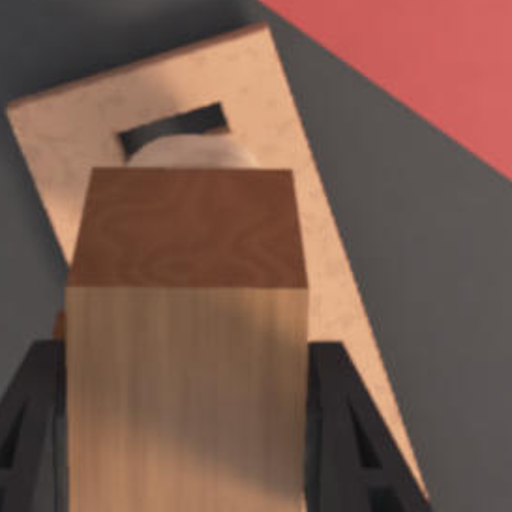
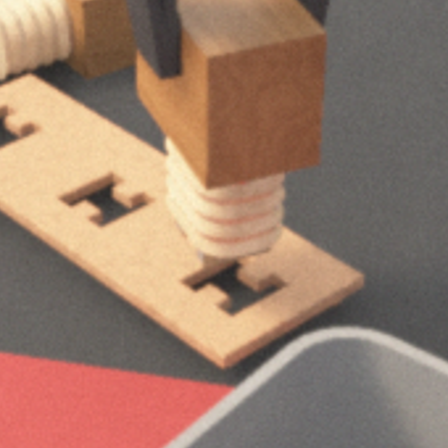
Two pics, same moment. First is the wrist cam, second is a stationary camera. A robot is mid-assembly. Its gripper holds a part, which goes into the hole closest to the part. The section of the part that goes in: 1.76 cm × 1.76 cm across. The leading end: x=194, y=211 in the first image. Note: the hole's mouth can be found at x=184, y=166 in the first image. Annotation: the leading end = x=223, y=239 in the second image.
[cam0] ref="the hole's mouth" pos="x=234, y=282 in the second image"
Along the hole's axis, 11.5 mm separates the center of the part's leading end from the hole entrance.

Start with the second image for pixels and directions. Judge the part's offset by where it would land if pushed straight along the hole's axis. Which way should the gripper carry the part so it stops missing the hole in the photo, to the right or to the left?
It should carry it to the right.

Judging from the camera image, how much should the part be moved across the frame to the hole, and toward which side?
2 mm toward the right

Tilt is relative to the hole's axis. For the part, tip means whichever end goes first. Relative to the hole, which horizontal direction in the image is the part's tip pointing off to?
Left

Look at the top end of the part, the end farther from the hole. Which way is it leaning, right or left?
Right

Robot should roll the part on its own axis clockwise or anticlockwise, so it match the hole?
anticlockwise

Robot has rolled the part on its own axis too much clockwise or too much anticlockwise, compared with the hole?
clockwise

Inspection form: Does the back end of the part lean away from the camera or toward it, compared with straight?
The back end leans 2° toward the camera.

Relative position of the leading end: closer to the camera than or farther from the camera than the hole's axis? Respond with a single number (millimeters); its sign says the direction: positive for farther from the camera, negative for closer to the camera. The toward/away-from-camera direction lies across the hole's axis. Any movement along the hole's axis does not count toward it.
+1

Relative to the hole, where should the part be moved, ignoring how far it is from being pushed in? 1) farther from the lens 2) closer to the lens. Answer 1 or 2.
2
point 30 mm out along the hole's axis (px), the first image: x=183, y=255
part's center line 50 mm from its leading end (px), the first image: x=189, y=381
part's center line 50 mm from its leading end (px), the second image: x=226, y=59
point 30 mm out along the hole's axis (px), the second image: x=233, y=178
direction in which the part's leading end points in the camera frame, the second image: [0.00, 0.84, 0.55]
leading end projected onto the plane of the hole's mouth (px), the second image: x=224, y=278
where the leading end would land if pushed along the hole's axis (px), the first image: x=194, y=179

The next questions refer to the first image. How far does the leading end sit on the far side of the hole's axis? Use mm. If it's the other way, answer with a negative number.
+2

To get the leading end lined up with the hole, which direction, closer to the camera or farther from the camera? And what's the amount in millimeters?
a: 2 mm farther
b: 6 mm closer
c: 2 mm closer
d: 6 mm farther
c
